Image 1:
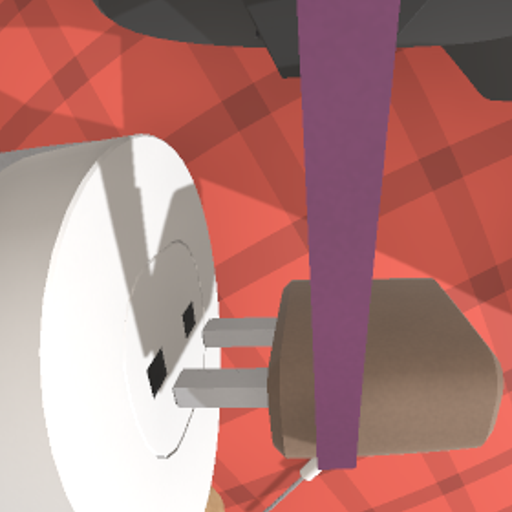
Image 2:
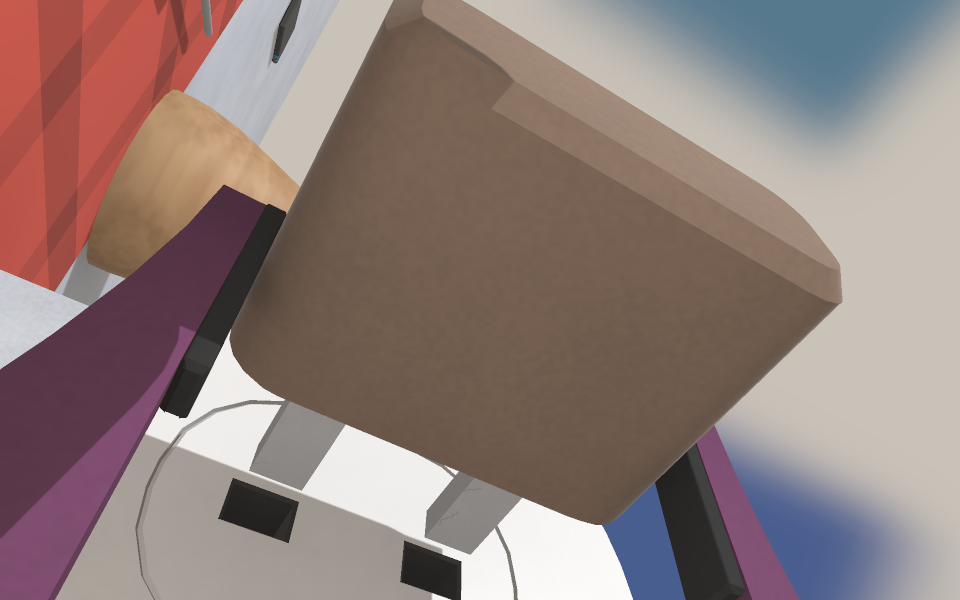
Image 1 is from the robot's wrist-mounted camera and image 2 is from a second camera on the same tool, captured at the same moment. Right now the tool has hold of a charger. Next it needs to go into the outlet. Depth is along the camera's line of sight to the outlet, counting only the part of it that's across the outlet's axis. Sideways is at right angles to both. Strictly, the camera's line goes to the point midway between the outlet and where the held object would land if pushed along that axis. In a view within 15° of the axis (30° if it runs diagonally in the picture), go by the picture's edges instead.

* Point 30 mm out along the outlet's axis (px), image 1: (327, 340)
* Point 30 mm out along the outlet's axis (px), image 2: (479, 368)
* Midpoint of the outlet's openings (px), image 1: (174, 342)
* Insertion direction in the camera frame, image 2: [-0.51, 0.72, 0.47]
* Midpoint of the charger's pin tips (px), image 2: (365, 503)
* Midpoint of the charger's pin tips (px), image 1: (192, 357)
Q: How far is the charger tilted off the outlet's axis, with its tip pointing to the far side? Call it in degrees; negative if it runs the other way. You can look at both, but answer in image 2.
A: 0
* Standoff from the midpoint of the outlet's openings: 3 mm
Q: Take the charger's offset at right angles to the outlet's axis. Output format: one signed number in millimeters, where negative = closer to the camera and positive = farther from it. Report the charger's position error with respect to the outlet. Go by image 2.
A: 3
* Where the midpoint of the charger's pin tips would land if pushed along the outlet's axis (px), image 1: (177, 357)
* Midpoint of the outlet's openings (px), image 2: (349, 541)
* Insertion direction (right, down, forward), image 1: [-1.00, 0.02, -0.03]
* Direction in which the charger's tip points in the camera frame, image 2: [-0.51, 0.72, 0.48]
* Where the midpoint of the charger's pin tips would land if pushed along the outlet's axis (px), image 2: (353, 519)
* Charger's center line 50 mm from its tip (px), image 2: (616, 165)
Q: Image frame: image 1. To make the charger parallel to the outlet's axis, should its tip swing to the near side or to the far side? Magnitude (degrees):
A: 0°
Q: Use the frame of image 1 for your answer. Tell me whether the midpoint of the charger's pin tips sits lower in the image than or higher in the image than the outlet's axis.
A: Lower
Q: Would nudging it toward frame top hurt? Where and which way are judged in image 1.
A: No
